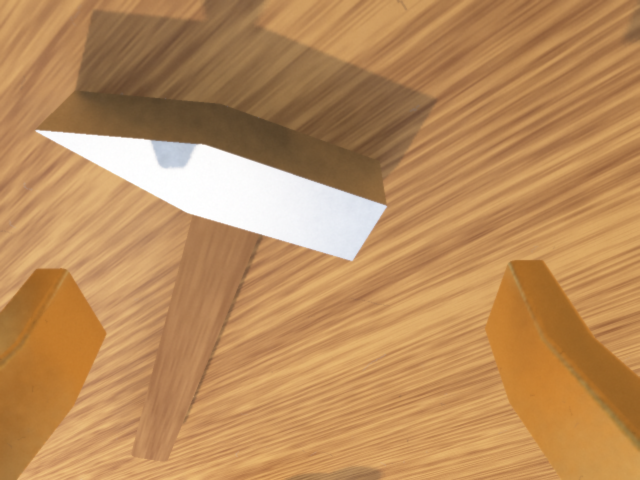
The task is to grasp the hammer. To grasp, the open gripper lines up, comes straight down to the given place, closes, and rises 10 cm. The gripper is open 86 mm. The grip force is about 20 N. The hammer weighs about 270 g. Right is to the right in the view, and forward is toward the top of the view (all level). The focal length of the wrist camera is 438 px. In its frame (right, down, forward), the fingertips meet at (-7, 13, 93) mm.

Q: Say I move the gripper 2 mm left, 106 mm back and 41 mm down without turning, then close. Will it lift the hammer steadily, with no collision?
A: No
